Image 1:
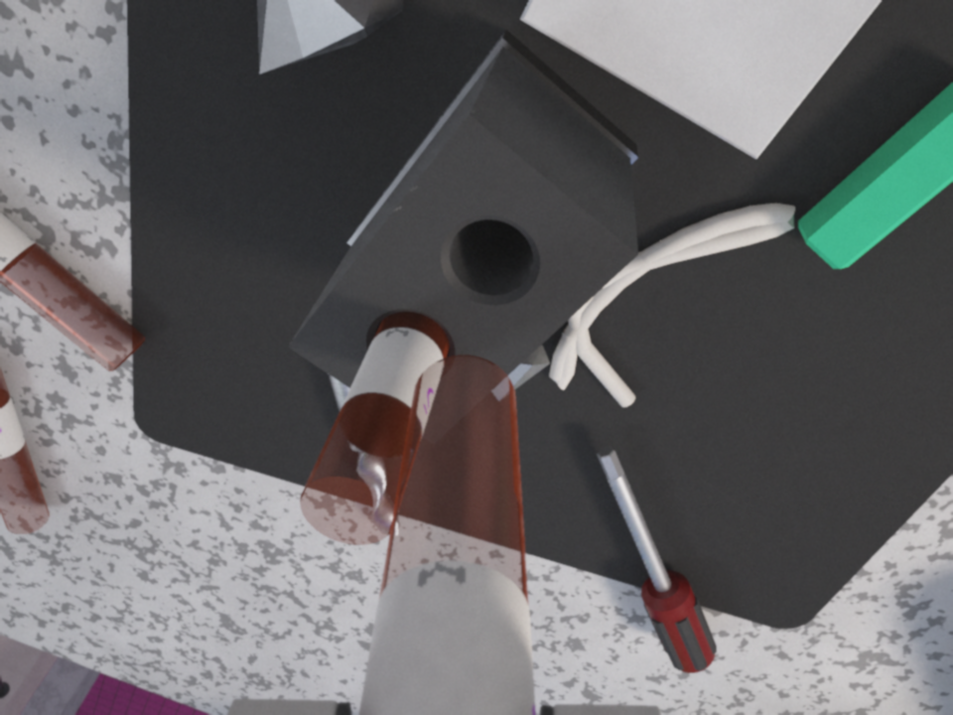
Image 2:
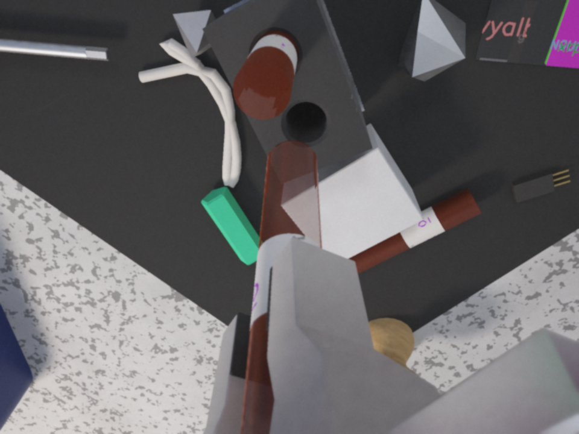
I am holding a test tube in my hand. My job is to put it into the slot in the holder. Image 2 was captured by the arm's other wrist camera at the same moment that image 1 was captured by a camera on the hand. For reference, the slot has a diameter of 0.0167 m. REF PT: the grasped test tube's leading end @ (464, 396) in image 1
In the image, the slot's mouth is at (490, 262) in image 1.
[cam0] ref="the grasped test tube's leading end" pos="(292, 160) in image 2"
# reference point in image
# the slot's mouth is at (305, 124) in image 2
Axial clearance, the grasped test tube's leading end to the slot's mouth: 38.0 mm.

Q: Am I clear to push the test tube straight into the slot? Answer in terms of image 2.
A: No. Swing the test tube's tail end 3° to the left and 9° toward the viewer, pivoting on its tip. Move the test tube 3.7 mm to the right and 0.6 mm away from the viewer. Then push it straight in.

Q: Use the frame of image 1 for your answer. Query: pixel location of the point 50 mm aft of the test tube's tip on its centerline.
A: (450, 671)

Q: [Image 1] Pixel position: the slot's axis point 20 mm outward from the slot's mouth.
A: (475, 315)

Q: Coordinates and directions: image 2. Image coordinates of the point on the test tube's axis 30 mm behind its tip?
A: (290, 222)

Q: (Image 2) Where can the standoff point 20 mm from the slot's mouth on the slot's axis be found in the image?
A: (304, 142)

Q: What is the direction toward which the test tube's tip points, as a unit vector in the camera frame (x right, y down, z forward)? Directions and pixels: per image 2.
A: [0.02, -0.65, 0.76]

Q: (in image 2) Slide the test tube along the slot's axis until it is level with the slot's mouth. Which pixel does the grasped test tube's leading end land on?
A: (296, 121)

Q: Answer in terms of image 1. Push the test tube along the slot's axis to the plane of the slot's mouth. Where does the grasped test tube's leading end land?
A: (494, 278)
